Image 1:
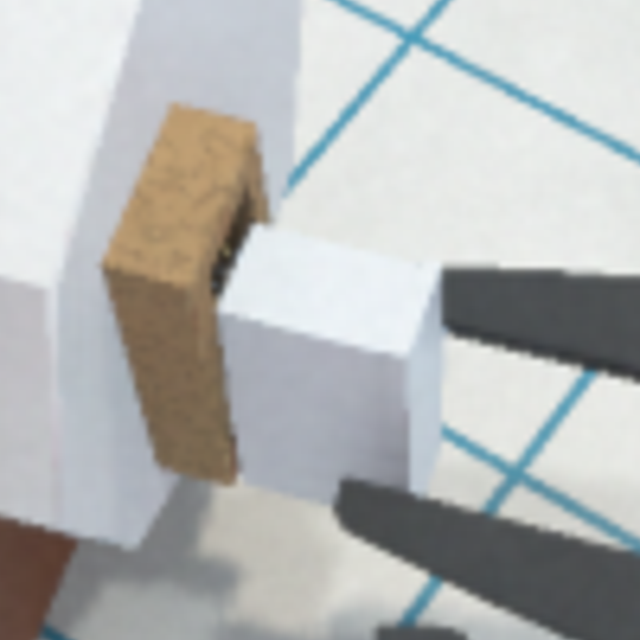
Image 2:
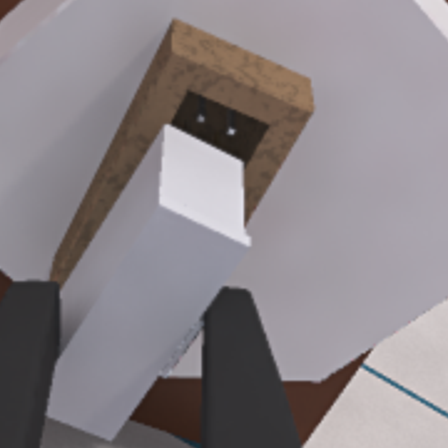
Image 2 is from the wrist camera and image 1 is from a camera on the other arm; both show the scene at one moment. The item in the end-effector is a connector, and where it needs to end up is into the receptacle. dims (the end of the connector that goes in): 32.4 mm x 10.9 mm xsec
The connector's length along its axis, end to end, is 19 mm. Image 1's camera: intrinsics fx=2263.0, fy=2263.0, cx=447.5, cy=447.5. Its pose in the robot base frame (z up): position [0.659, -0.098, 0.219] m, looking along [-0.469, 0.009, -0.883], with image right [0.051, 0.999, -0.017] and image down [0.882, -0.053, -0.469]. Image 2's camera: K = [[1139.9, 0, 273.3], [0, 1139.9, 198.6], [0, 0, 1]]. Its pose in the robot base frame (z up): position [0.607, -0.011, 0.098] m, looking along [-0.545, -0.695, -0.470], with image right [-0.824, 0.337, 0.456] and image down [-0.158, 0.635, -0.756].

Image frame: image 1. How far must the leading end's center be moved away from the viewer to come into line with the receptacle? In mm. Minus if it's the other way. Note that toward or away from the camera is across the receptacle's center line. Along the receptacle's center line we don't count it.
-3.9
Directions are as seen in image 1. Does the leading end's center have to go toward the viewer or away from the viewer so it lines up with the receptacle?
Toward
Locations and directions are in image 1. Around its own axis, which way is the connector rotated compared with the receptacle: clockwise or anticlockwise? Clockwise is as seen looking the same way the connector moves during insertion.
Clockwise
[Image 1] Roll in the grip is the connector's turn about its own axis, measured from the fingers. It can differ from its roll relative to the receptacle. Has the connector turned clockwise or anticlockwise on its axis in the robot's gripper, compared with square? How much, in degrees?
Clockwise, 27.1°
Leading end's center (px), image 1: (245, 359)
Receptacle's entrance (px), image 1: (245, 316)
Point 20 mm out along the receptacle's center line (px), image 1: (433, 364)
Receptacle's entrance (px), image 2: (173, 208)
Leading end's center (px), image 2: (143, 235)
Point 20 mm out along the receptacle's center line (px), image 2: (167, 305)
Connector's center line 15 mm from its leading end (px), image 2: (136, 307)
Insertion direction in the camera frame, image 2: [-0.04, -0.54, 0.84]
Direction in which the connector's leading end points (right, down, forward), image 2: [-0.04, -0.54, 0.84]
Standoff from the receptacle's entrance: 0.2 mm
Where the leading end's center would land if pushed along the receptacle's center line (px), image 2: (143, 234)
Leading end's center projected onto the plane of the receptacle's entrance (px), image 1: (244, 358)
